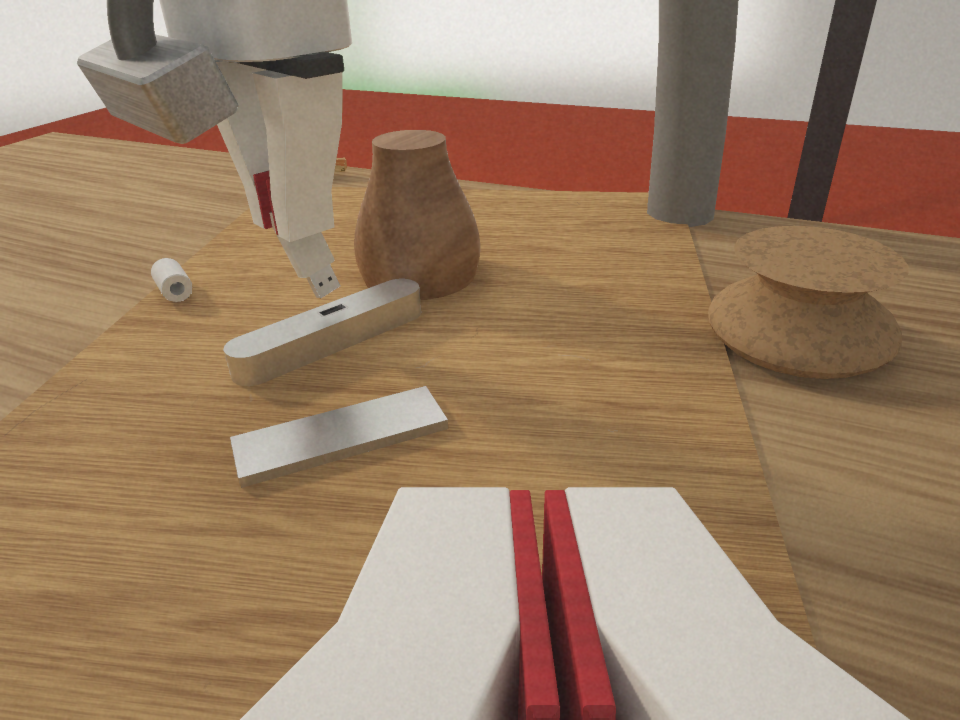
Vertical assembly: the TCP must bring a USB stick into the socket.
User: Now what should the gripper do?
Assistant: Tilt the USB stick's upper end 17° right and 10° to the near side, pivoting on its leading end. Roll it 3° clockwise, as seen from its upper end. Shift the USB stick 0.5 mm right and 1.0 mm to the near side. Then slide it straight in.

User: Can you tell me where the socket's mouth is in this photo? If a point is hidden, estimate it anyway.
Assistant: (332, 310)

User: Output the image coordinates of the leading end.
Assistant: (328, 292)

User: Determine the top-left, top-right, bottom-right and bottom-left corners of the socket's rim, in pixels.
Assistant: (318, 312), (341, 304), (346, 307), (323, 316)

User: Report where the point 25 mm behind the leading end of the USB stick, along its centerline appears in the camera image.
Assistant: (304, 243)

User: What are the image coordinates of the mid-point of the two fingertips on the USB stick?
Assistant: (293, 225)

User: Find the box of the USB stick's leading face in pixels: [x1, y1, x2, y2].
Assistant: [316, 285, 341, 298]

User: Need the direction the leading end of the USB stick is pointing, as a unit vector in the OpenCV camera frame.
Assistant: [0.35, 0.83, 0.43]

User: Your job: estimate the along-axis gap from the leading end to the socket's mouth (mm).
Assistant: 9.1 mm

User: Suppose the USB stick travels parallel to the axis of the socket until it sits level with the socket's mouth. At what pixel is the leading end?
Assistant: (331, 309)

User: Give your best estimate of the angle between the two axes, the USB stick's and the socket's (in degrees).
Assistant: 19°
